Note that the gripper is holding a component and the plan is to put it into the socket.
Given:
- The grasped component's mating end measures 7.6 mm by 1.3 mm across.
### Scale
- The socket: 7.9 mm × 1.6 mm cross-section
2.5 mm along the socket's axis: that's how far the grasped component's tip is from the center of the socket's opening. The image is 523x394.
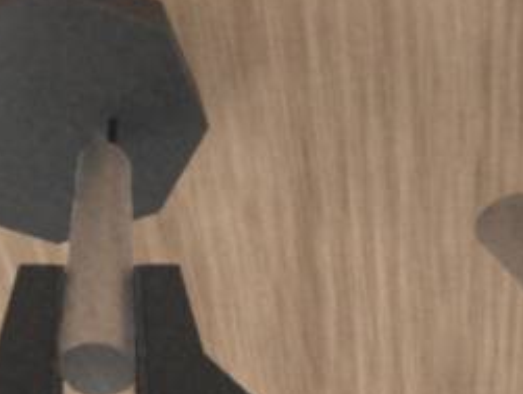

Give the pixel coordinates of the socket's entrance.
[112, 135]
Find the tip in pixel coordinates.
[105, 142]
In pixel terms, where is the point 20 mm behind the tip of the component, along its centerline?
[102, 227]
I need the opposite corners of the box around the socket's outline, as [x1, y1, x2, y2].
[108, 118, 116, 151]
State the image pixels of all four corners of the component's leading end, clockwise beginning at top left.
[93, 129], [99, 127], [116, 155], [111, 158]
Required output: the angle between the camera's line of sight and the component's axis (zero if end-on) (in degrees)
40
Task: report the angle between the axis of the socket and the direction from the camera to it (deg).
39
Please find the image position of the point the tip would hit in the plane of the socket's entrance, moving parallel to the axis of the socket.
[105, 134]
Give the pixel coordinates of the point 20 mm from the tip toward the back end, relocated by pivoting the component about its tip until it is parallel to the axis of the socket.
[106, 226]
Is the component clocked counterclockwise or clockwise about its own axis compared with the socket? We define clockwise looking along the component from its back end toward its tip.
Counterclockwise
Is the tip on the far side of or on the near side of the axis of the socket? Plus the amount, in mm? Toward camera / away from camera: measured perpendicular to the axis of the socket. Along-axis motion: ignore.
0.3 mm to the near side
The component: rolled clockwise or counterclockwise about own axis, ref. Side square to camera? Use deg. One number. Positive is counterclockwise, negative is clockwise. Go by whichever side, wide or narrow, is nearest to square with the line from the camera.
29
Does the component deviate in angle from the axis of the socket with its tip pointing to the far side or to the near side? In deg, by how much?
0 deg
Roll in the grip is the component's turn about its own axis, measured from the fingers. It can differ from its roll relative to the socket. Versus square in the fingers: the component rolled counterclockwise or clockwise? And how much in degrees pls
27 deg counterclockwise
